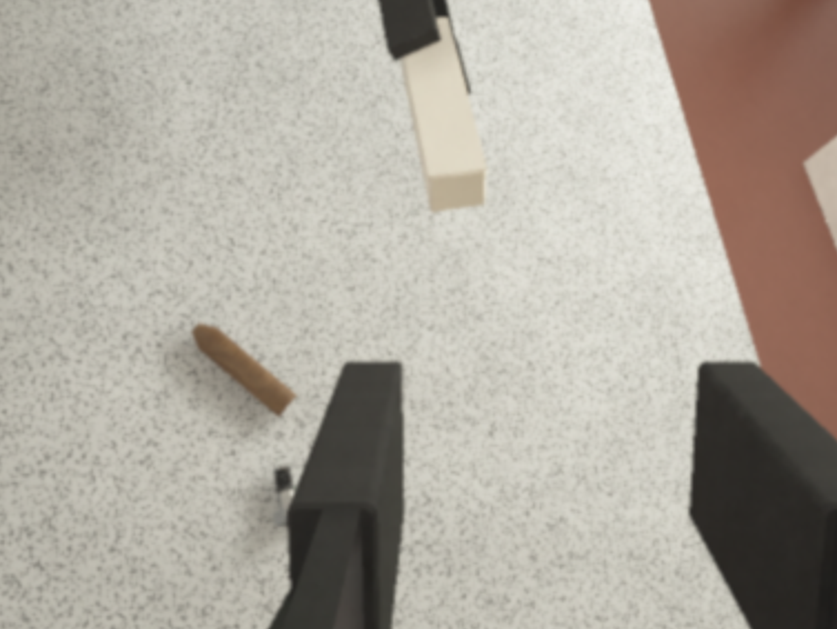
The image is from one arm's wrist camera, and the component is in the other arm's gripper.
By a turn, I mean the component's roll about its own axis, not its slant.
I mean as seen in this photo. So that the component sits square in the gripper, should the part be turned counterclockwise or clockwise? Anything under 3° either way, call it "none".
Counterclockwise
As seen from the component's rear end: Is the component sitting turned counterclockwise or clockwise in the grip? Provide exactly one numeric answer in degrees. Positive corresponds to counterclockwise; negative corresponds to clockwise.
22
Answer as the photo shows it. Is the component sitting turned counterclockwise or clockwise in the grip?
Clockwise
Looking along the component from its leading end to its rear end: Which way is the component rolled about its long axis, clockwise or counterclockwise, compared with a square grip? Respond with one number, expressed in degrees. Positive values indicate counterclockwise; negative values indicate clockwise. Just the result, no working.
-22
